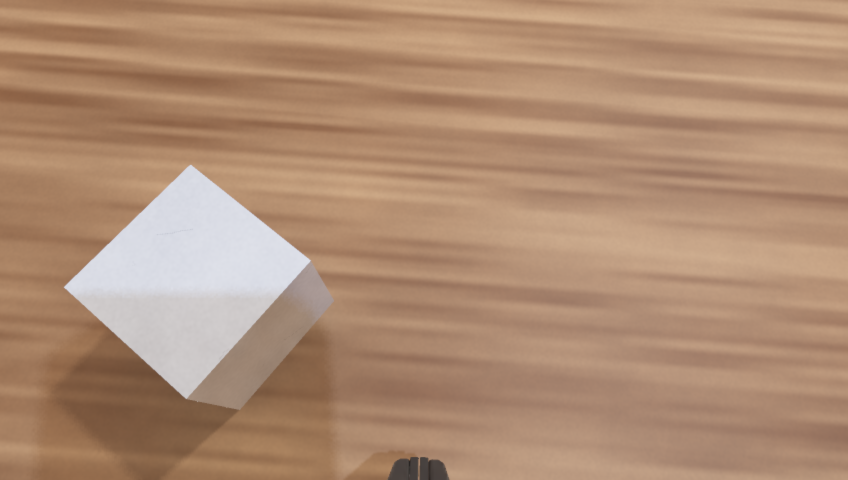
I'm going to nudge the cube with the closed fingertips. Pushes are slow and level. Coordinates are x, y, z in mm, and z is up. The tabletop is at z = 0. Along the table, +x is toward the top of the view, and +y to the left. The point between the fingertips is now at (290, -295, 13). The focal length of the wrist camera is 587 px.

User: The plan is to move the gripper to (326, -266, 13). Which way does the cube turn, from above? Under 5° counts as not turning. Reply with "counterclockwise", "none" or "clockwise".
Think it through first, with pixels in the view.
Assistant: The push goes from (419, 469) to (267, 264).
In the view, it goes mostly up.
The center of mass is at (216, 294).
The push's line passes right of the center of mass.
Pushing up, right of the center of mass, turns it counterclockwise.
Answer: counterclockwise

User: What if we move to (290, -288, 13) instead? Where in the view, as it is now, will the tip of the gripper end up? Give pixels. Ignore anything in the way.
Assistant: (379, 469)
